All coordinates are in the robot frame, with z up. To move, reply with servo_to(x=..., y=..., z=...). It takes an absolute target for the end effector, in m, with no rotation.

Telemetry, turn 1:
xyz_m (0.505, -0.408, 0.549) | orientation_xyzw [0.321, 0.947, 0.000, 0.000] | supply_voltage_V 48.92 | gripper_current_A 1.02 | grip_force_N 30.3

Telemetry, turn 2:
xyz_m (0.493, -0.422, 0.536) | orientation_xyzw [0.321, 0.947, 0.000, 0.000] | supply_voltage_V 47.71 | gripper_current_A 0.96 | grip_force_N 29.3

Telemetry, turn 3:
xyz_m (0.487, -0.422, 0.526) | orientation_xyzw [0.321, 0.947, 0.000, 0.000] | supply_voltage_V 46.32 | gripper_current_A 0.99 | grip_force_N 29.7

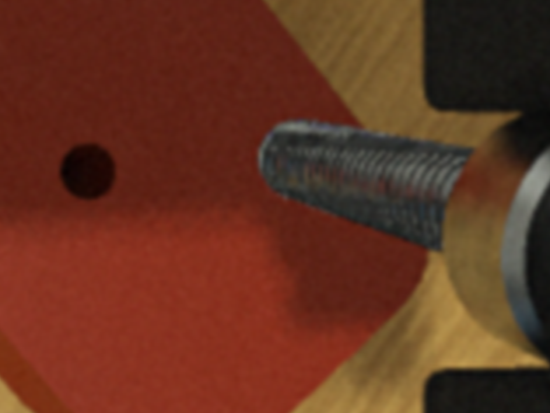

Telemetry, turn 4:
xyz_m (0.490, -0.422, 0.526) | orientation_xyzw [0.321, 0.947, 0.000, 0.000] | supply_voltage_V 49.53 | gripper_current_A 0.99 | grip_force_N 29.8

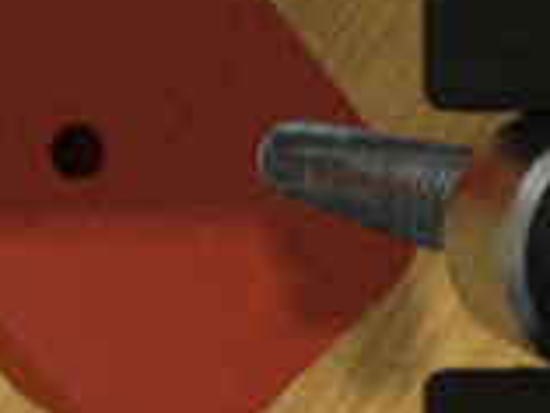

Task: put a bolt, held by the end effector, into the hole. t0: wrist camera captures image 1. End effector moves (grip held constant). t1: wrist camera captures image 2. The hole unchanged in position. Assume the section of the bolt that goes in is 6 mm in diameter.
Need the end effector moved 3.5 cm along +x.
servo_to(x=0.525, y=-0.422, z=0.526)
